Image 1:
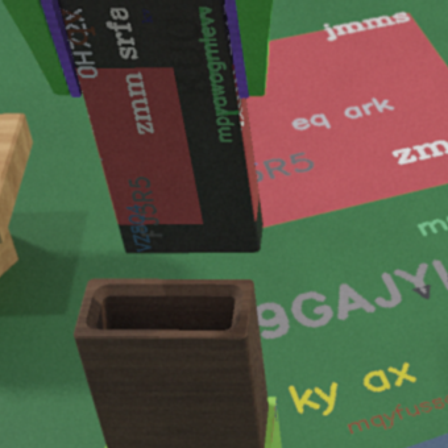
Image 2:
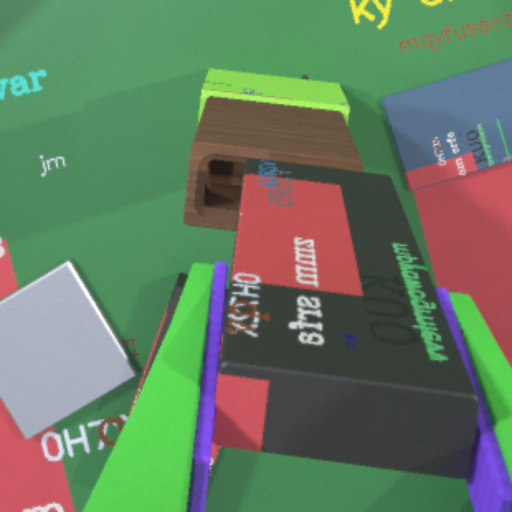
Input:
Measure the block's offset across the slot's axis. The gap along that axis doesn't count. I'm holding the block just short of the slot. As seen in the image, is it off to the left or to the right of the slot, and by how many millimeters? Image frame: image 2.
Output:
To the right, 9 mm
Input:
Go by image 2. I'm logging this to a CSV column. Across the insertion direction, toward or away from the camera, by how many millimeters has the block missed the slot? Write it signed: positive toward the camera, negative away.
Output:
5
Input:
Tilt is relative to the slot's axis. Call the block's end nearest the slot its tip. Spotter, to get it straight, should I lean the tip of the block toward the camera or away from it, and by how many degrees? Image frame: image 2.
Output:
Away from the camera, 2°
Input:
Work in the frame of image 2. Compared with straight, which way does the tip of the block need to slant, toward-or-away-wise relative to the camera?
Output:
Away from the camera
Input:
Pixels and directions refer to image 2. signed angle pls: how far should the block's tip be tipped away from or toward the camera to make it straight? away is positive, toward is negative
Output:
+2°
